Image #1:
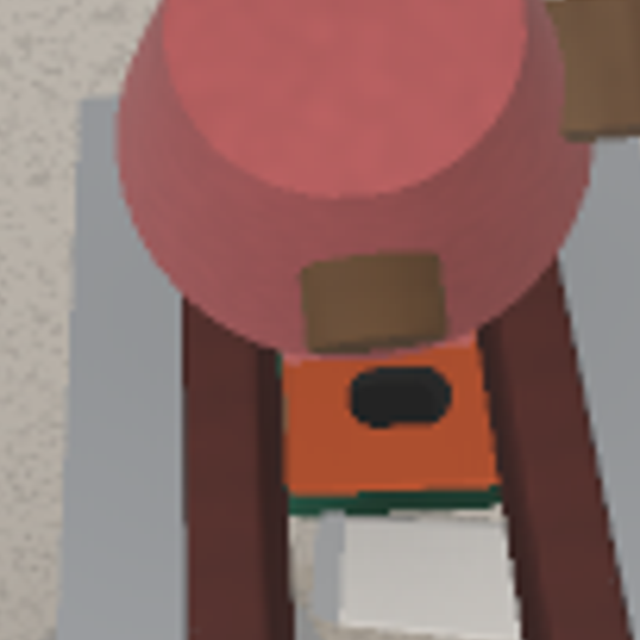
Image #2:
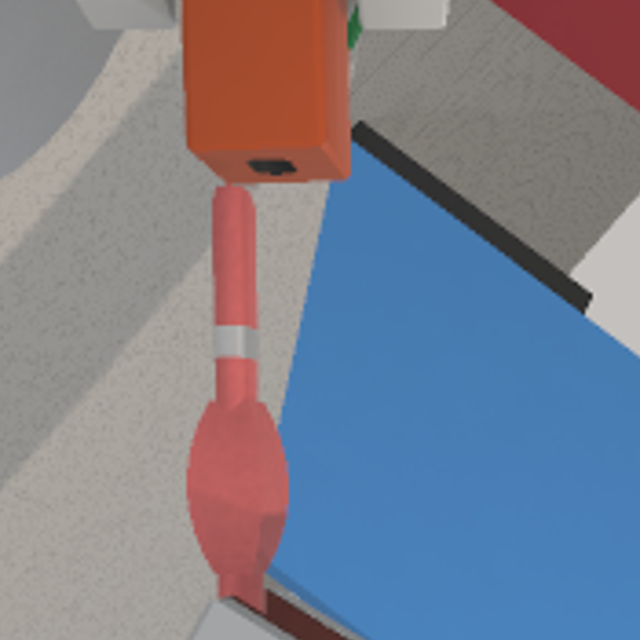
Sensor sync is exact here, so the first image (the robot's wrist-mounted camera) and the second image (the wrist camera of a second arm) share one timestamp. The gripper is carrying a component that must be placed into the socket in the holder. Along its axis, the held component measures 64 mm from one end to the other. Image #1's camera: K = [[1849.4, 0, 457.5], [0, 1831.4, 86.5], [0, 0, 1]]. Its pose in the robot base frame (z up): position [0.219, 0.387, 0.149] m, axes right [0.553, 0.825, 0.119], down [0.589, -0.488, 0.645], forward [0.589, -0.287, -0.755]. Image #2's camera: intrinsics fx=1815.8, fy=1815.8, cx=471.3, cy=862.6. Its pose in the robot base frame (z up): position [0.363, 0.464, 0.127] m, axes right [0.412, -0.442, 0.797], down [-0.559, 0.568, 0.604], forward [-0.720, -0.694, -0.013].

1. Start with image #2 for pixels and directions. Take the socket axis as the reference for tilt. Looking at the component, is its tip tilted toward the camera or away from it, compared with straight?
toward
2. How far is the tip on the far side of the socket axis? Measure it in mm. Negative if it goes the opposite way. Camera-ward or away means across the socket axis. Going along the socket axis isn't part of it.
1.8
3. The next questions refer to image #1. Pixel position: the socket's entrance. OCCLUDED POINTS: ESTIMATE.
(399, 396)
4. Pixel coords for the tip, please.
(377, 337)
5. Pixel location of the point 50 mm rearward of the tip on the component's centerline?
(358, 158)
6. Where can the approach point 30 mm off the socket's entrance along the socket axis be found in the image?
(424, 359)
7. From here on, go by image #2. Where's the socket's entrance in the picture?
(272, 166)
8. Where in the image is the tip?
(233, 189)
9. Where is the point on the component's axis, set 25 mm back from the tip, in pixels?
(239, 525)
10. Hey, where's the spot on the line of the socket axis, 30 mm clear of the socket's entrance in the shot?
(285, 572)
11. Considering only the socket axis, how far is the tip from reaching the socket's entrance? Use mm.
1.3 mm
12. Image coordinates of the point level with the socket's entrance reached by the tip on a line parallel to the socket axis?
(232, 171)
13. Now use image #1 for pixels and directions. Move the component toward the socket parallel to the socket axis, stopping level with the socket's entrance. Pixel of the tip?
(376, 339)
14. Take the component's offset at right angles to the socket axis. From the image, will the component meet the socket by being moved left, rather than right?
No
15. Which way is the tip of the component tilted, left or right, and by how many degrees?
Right, 2 degrees
